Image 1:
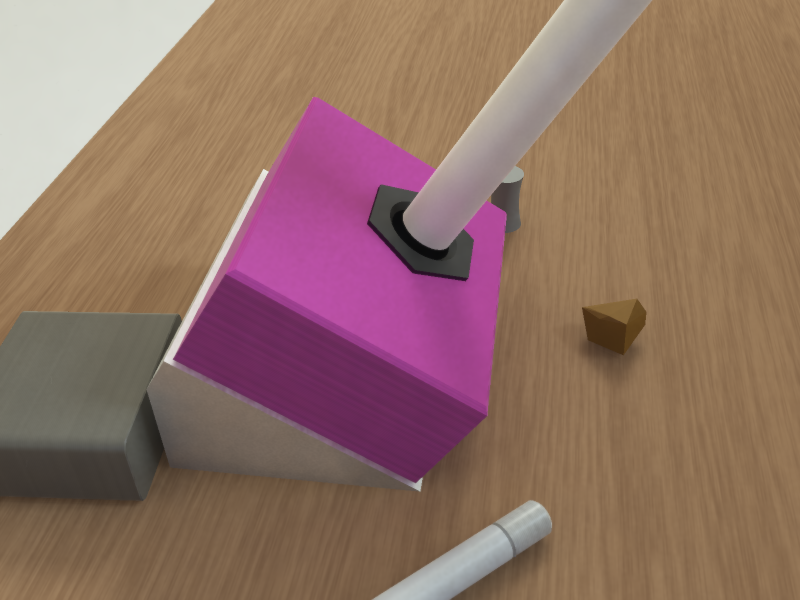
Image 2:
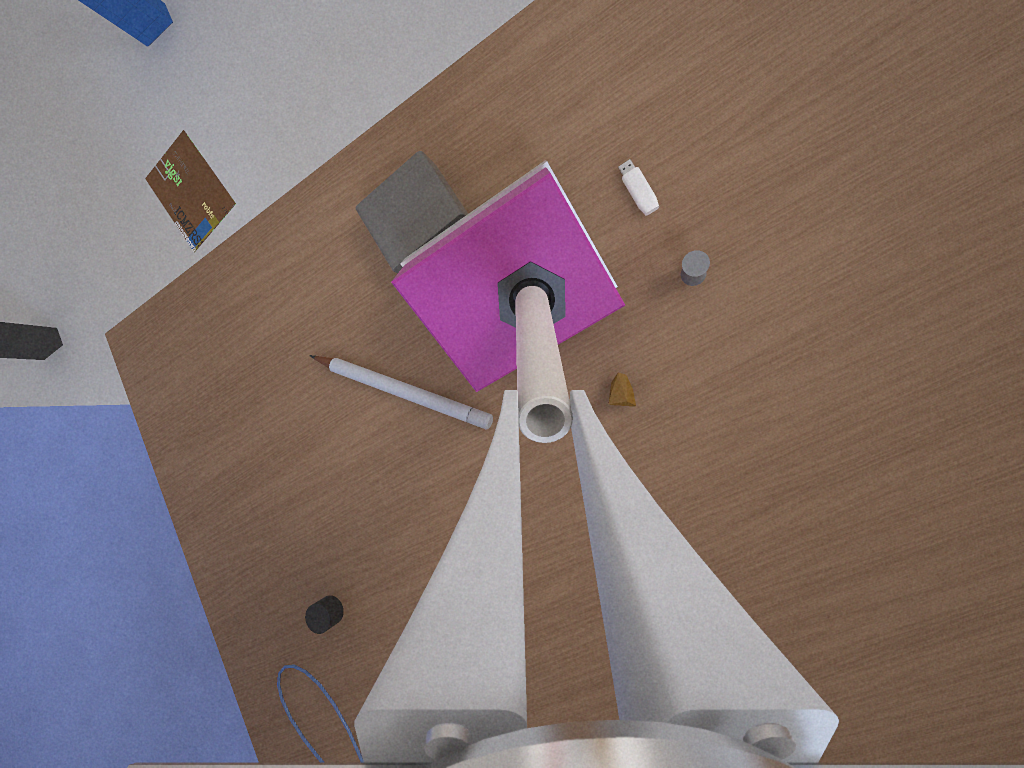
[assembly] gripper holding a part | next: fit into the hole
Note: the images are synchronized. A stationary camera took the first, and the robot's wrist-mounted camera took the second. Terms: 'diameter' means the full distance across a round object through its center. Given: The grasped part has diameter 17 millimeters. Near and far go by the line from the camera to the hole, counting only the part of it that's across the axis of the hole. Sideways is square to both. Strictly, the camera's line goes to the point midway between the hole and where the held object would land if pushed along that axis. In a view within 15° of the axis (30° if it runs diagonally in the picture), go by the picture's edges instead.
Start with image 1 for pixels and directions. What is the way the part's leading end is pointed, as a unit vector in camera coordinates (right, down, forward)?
[-0.51, 0.62, 0.60]
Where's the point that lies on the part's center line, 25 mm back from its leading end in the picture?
(473, 170)
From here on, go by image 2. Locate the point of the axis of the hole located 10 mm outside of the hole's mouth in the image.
(532, 306)
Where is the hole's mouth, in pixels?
(531, 300)
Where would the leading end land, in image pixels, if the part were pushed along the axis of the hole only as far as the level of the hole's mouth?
(531, 301)
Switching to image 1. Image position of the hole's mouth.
(424, 230)
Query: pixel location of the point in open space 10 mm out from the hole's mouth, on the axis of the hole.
(441, 208)
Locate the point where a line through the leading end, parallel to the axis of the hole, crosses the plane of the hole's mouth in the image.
(424, 231)
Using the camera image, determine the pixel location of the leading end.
(426, 228)
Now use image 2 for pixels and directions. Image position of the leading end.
(531, 301)
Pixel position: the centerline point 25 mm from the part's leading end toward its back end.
(533, 318)
